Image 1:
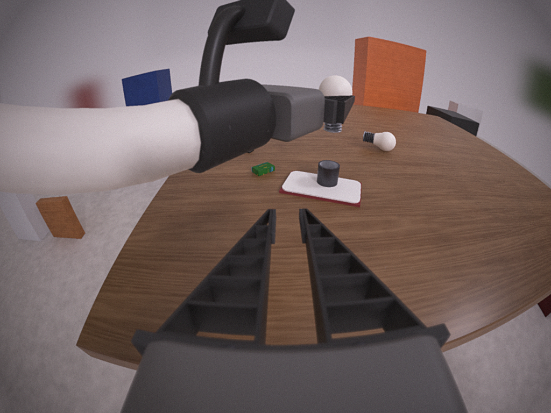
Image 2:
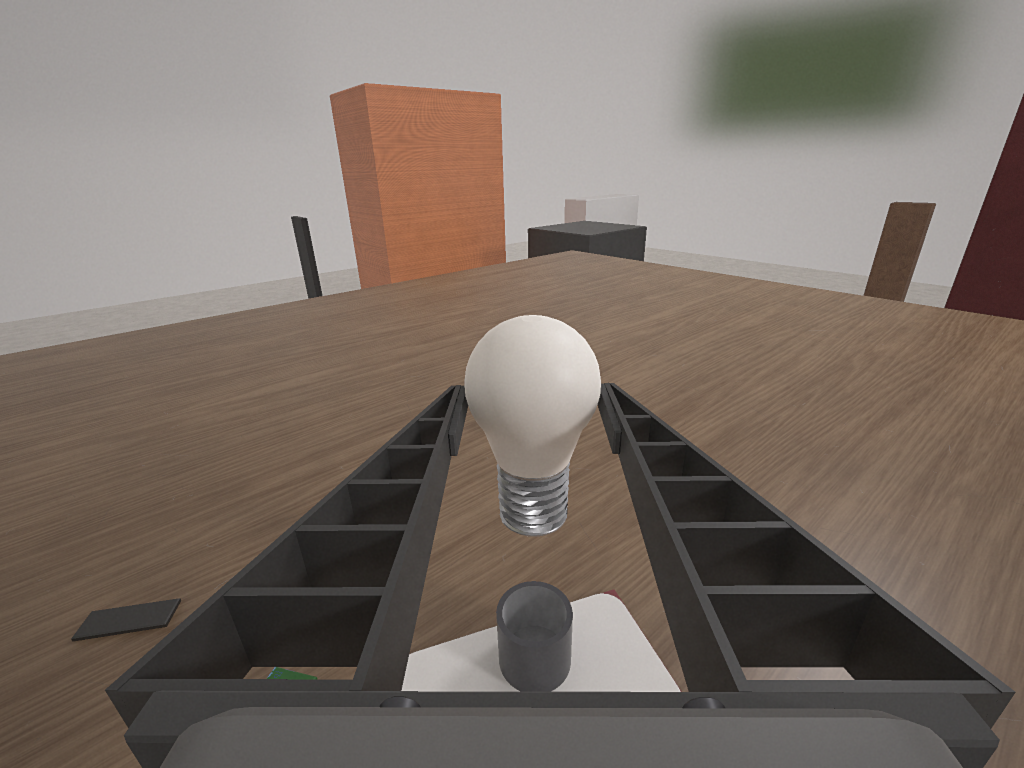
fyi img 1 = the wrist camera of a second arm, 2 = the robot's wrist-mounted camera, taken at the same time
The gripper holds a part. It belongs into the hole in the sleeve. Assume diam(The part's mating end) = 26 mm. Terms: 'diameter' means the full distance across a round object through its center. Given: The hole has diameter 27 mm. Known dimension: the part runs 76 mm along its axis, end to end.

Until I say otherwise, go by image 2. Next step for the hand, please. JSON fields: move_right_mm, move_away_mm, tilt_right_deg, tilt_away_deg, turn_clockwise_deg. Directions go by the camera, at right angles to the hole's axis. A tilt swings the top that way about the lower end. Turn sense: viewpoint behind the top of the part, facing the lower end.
{"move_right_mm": 0.0, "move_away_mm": -0.3, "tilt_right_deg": 0, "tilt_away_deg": 0, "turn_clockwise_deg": 0}
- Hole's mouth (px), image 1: (329, 164)
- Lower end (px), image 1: (332, 130)
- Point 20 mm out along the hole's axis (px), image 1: (330, 151)
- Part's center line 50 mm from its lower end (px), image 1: (335, 94)
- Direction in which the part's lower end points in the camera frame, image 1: [0.00, 0.82, 0.57]
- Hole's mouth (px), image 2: (534, 611)
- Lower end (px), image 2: (533, 514)
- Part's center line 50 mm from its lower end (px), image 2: (532, 394)
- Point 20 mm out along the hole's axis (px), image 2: (534, 577)
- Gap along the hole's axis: 52 mm
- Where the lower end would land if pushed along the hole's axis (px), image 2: (534, 611)
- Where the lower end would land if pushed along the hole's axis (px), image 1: (329, 164)
